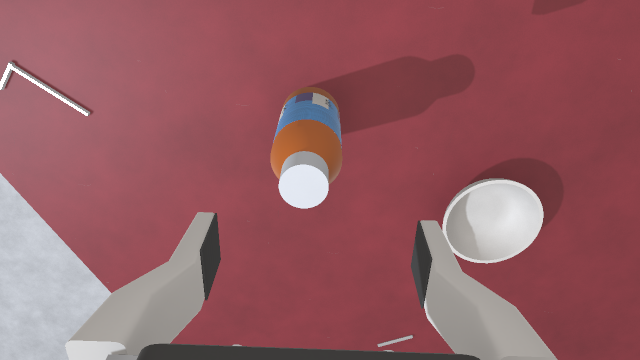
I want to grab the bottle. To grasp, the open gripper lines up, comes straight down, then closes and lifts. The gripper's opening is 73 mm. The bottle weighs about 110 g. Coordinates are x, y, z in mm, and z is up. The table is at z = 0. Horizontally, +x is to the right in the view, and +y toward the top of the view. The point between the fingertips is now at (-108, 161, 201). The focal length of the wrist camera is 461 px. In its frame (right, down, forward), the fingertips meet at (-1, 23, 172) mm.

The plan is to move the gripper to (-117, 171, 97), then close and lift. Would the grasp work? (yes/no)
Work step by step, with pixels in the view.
Open fingertips: (239, 116) and (368, 121)
Their height above the table: 97 mm
Way in: clear.
Between the pads: nothing. They close 8 mm to the side of it.
Answer: no

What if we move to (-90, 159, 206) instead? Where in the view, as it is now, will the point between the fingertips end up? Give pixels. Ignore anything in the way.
(365, 253)

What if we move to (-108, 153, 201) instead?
(316, 257)
